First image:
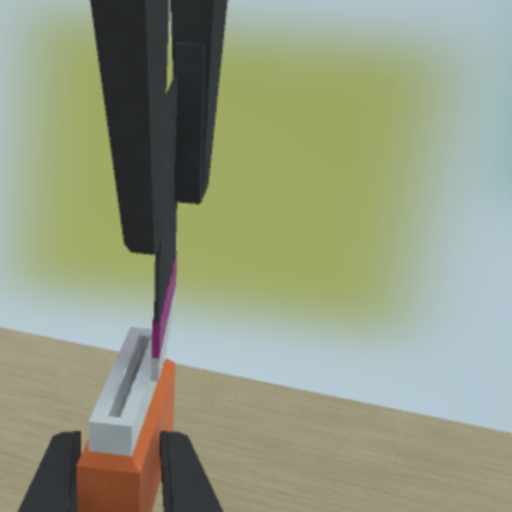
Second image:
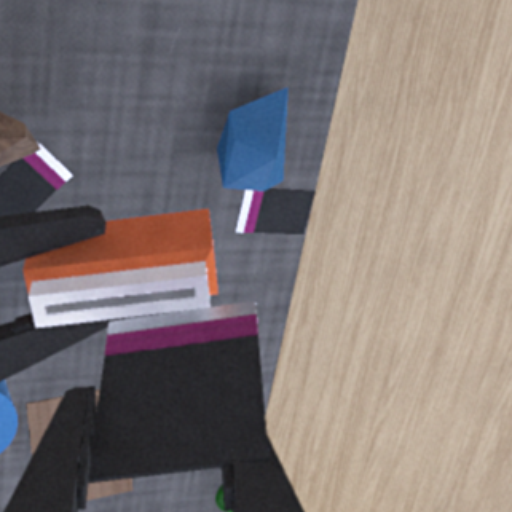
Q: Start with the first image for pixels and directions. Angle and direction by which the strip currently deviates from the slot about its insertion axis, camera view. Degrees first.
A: 3° counterclockwise
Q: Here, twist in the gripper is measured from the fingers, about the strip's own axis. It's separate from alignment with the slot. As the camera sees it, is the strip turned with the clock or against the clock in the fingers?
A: against
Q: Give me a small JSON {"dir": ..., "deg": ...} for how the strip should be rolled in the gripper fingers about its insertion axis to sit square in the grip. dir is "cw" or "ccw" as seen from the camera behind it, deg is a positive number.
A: {"dir": "cw", "deg": 11}
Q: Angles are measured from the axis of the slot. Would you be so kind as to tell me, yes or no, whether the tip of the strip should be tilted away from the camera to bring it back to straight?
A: No
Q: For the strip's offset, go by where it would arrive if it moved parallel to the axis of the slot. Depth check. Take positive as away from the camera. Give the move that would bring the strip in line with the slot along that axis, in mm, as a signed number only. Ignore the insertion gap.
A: -9
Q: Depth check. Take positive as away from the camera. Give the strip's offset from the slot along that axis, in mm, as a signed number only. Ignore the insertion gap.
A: +9
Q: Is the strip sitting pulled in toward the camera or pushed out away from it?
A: Pushed out away from the camera, 9 mm.
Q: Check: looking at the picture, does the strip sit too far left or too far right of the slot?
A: Too far right
